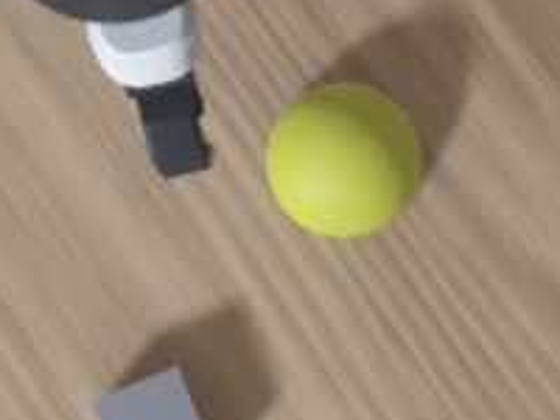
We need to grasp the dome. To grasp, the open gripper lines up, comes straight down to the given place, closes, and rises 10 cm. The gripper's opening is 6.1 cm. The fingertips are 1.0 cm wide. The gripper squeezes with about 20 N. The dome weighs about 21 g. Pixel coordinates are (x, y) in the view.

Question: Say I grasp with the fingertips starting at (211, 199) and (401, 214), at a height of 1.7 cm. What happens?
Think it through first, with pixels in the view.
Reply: Way in: clear.
The fingers overlap it by 0.4 cm from their tips.
They only catch its edge, so the first finger pushes it aside.
Answer: A finger catches its edge, and pushes it aside.
